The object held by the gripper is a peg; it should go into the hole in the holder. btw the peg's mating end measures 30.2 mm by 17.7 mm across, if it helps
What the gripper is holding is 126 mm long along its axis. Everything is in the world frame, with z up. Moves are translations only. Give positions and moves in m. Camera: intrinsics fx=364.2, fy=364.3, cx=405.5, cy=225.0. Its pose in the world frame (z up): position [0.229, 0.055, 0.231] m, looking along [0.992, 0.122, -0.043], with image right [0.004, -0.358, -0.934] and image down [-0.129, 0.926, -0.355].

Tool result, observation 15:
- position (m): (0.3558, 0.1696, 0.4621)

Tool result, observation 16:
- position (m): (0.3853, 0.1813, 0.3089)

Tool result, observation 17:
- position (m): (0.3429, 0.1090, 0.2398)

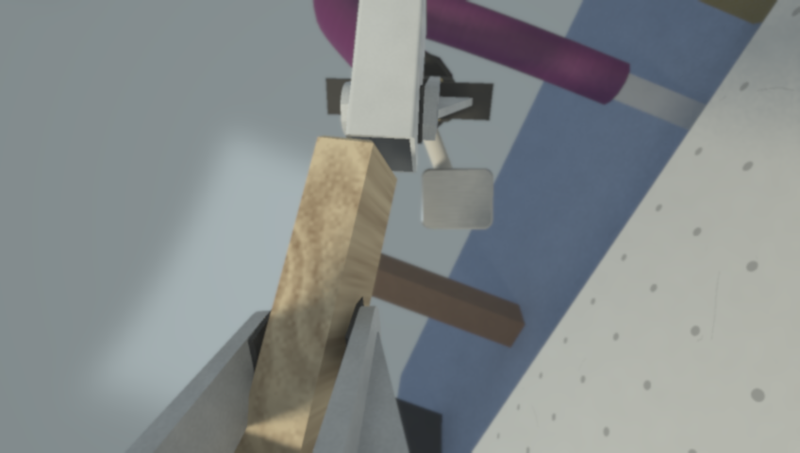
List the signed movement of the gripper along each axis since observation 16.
(-0.0424, -0.0723, -0.0691)
